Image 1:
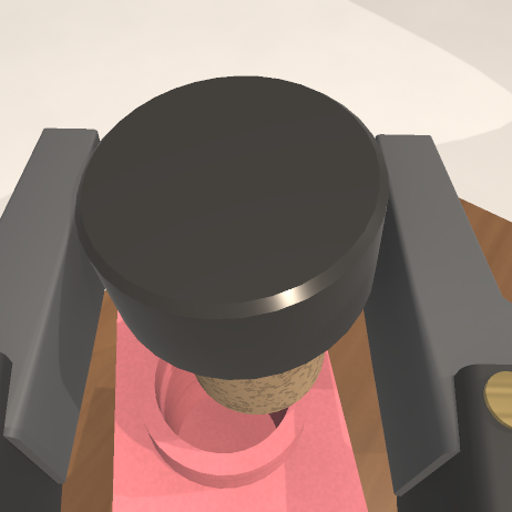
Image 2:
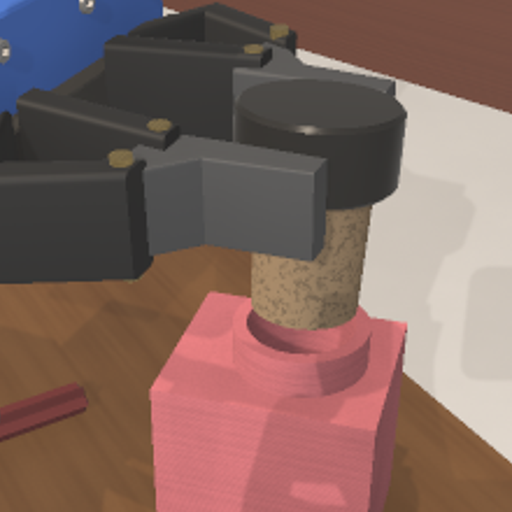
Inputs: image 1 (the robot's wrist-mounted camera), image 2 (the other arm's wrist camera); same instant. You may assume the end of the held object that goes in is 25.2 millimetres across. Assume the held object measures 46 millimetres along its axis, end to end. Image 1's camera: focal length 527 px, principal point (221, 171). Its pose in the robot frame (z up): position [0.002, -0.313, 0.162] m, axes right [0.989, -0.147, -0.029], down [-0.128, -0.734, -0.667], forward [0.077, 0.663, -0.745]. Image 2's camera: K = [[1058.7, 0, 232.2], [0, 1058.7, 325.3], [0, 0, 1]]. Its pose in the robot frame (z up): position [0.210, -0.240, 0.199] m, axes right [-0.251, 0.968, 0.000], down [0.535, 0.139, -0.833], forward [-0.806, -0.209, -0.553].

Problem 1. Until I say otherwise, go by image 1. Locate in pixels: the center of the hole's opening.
(223, 377)

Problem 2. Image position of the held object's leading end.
(256, 343)

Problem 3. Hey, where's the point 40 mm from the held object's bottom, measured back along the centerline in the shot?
(232, 203)

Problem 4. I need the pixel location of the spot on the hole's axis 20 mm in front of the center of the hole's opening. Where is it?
(220, 330)

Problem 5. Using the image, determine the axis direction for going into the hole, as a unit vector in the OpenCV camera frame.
[0.03, 0.67, 0.74]

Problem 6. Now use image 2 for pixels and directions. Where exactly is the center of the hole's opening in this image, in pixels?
(301, 322)

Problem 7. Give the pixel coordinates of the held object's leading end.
(304, 304)

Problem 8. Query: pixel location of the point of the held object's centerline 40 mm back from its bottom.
(318, 132)

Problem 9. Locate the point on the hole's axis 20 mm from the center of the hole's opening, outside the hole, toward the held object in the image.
(304, 248)

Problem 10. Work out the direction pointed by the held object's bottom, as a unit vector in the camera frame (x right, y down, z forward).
[-0.04, 0.88, 0.48]

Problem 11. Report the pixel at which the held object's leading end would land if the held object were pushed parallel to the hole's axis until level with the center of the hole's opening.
(302, 338)

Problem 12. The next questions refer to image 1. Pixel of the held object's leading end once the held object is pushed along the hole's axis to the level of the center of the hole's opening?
(255, 364)

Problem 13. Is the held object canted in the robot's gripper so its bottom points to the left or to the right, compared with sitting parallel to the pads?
Right

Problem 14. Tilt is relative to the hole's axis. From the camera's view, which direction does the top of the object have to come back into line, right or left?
Right

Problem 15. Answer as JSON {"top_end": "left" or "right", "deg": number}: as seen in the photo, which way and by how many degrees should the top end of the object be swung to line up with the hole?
{"top_end": "right", "deg": 5}

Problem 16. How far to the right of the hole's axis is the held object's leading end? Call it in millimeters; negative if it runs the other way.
5.9

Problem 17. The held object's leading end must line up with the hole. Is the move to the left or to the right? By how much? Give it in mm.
Left, 5.9 mm

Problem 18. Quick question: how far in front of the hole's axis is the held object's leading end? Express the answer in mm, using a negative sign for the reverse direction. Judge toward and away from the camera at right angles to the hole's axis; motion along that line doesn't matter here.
-2.5

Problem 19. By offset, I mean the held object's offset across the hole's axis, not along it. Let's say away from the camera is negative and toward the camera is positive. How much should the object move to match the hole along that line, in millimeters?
+2.5 mm
